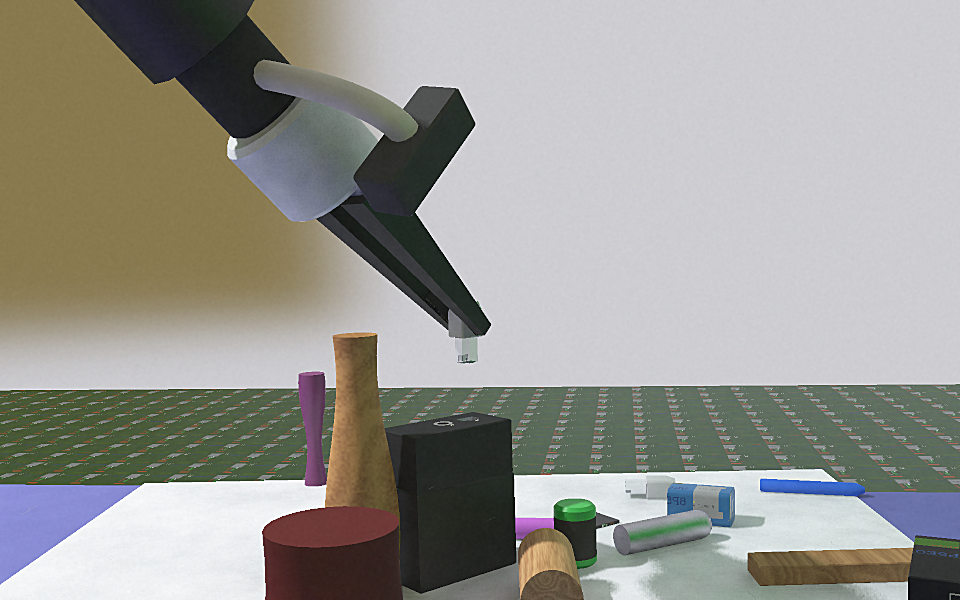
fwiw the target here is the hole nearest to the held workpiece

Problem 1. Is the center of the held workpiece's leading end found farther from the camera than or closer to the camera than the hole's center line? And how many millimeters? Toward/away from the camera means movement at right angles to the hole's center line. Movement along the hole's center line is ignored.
Can't tell exactly from this view: probably between 7.0 mm closer and 7.0 mm farther. A closer look or another angle would help.
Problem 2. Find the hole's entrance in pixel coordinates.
[468, 418]
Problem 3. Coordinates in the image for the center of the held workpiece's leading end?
[466, 362]
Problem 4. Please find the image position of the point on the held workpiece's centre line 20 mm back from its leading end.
[465, 328]
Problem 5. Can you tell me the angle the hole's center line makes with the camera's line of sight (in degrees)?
79 deg
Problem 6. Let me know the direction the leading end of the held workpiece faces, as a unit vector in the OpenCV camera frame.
[0.03, 1.00, 0.08]
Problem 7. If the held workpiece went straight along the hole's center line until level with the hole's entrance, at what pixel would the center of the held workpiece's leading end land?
[468, 418]
